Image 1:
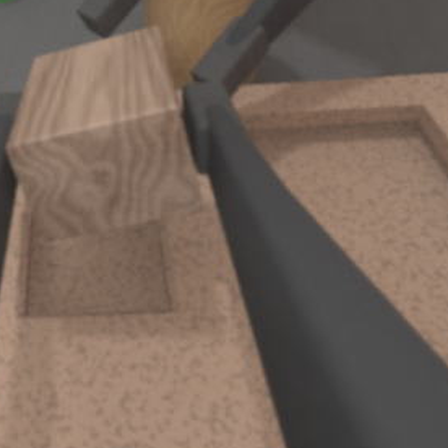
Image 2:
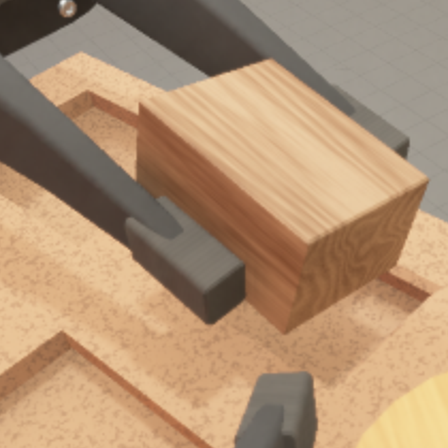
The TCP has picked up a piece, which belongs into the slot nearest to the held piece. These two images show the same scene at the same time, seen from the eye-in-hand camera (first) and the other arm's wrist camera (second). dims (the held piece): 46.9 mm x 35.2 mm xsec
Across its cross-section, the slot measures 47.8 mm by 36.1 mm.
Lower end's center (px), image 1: (120, 167)
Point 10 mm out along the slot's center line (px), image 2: (303, 260)
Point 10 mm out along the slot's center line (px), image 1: (91, 202)
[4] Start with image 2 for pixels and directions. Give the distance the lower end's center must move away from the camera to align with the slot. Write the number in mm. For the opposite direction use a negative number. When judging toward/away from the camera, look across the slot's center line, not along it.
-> 5
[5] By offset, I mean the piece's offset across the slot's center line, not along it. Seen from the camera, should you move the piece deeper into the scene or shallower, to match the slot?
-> Deeper
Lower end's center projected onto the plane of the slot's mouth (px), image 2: (285, 309)
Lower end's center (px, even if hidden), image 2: (267, 234)
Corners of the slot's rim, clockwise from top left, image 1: (33, 165), (149, 158), (171, 305), (23, 310)
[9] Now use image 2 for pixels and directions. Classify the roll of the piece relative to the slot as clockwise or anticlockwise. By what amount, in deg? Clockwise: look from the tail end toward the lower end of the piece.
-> Clockwise, 1°
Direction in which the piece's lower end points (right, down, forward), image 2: [-0.24, 0.64, 0.73]
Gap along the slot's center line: 24 mm
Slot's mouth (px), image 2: (309, 290)
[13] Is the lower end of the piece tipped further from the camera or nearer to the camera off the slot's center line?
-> Further
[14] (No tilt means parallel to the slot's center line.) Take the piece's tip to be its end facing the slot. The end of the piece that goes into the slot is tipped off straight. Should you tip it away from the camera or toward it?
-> toward
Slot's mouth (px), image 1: (93, 226)
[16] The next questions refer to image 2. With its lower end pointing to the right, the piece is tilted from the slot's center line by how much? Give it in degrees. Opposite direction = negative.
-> -19
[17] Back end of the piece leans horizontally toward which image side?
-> Right
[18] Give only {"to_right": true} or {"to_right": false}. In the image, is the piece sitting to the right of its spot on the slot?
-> {"to_right": false}
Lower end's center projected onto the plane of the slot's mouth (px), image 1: (123, 225)
